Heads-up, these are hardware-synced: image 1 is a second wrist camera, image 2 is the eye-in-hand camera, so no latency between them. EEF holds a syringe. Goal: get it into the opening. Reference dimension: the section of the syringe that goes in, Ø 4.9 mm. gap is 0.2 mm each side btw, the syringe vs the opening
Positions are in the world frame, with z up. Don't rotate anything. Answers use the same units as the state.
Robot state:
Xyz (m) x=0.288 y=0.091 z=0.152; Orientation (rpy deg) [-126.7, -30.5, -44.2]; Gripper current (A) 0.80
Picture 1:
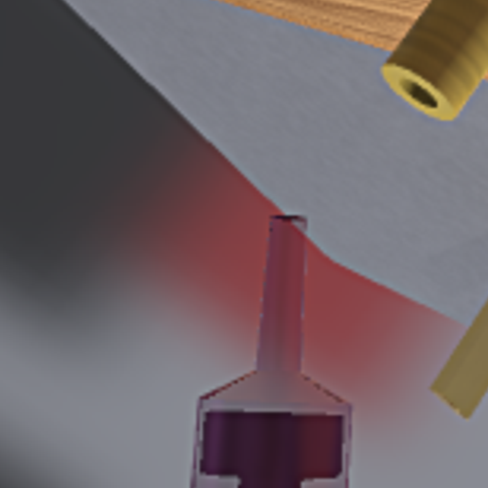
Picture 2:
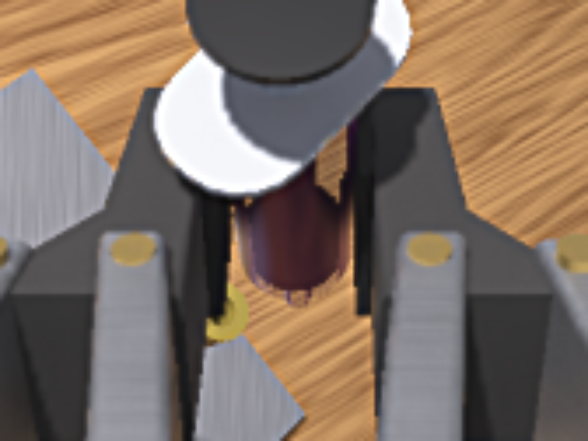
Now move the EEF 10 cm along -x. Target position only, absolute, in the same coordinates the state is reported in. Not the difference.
x=0.188 y=0.091 z=0.152
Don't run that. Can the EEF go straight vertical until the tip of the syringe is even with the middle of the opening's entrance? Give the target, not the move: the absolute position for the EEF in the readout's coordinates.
x=0.288 y=0.091 z=0.132
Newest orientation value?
[-126.7, -30.5, -44.2]
